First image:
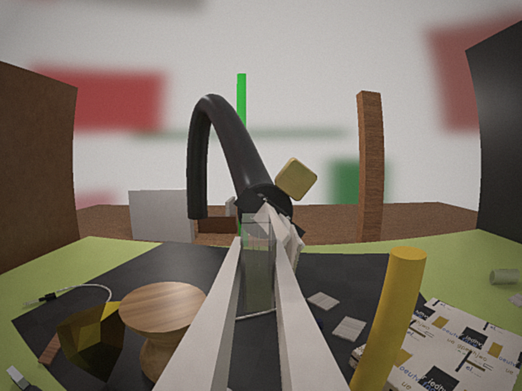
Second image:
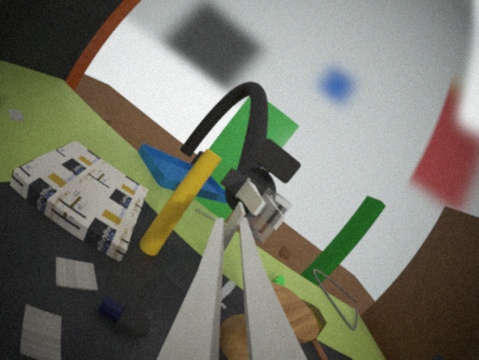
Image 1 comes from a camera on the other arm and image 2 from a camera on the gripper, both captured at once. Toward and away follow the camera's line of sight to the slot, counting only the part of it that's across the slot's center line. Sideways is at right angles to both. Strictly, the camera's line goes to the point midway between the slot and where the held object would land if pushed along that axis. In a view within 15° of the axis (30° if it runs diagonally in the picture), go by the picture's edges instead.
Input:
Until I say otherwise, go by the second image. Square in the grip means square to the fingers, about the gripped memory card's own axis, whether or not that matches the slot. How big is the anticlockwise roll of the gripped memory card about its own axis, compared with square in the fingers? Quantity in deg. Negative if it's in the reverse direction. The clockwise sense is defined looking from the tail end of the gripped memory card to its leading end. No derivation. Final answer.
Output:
-30
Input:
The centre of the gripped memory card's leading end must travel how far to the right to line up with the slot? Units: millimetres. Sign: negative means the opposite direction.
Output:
23.1
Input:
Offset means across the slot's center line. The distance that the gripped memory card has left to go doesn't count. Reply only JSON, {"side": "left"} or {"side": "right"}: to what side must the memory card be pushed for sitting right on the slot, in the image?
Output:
{"side": "right"}
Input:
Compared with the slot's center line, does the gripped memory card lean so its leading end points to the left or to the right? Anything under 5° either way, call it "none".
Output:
none
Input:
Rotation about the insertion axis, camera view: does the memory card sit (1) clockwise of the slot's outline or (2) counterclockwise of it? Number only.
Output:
2
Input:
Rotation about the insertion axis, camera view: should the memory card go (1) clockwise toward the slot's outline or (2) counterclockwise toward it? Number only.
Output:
1
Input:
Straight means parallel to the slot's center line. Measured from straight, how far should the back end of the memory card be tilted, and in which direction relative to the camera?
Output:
2°, away from the camera
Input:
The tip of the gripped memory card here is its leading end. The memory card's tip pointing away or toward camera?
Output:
away
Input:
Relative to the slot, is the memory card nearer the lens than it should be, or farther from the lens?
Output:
Nearer
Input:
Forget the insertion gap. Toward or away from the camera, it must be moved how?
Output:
Away from the camera
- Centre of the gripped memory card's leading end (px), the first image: (295, 262)
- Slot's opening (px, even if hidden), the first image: (255, 244)
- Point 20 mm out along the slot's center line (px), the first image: (254, 230)
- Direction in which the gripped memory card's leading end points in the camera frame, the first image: [0.01, 0.22, -0.97]
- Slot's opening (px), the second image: (270, 219)
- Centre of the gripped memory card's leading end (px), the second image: (231, 217)
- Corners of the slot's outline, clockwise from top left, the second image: (280, 204), (283, 206), (261, 234), (258, 232)
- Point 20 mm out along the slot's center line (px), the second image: (278, 228)
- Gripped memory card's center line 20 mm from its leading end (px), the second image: (232, 226)
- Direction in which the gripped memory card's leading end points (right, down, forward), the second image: [-0.04, -0.06, 1.00]
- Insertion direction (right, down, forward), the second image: [-0.08, -0.09, 0.99]
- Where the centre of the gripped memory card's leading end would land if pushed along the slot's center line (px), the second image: (231, 216)
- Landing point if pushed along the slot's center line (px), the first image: (296, 264)
